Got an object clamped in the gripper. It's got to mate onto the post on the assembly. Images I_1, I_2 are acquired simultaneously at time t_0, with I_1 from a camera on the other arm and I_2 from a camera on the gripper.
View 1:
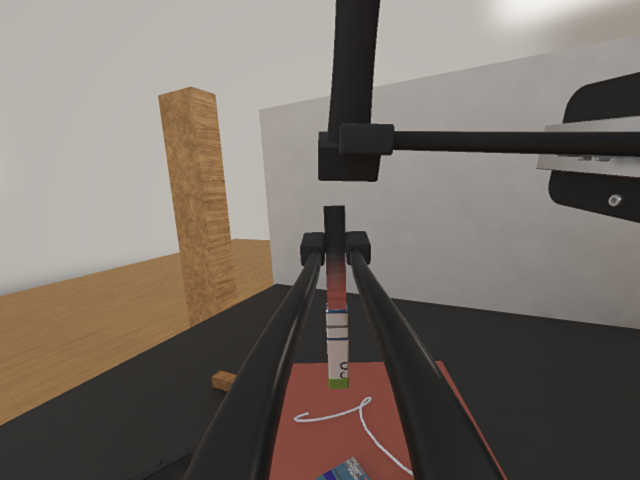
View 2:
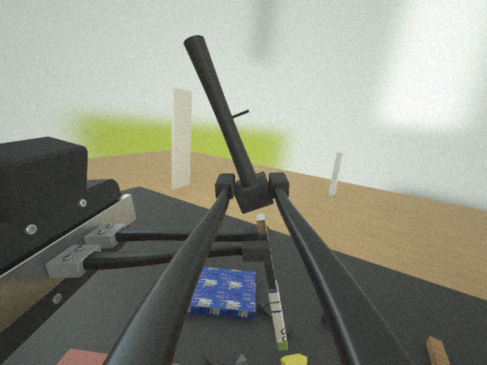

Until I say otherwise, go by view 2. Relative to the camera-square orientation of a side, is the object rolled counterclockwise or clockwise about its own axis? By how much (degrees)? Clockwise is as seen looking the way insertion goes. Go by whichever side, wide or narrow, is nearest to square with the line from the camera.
clockwise, 7°
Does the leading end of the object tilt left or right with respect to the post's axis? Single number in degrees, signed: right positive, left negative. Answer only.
11
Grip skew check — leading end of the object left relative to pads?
no
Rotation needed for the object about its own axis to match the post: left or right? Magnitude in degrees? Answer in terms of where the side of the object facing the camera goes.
left, 2°
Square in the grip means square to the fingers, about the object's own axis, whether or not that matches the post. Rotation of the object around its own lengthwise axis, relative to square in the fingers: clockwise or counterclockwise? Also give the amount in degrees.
0°
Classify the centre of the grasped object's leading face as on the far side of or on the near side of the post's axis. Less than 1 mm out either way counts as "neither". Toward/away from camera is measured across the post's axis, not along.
near side
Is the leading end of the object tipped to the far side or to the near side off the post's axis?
far side
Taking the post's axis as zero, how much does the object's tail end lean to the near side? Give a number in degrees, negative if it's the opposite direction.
3
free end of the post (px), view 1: (334, 203)
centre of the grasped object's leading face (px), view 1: (346, 171)
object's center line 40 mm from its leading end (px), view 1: (356, 29)
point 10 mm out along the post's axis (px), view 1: (333, 176)
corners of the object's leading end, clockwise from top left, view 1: (318, 161), (371, 163), (378, 182), (317, 181)
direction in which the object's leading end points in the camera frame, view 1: [-0.04, 0.81, 0.59]
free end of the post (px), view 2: (260, 217)
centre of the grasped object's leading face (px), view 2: (257, 200)
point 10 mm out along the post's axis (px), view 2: (257, 200)
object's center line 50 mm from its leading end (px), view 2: (219, 104)
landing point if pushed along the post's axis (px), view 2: (260, 220)
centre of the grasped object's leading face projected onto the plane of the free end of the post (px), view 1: (346, 203)
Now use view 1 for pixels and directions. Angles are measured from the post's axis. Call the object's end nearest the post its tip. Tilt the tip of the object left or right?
Right
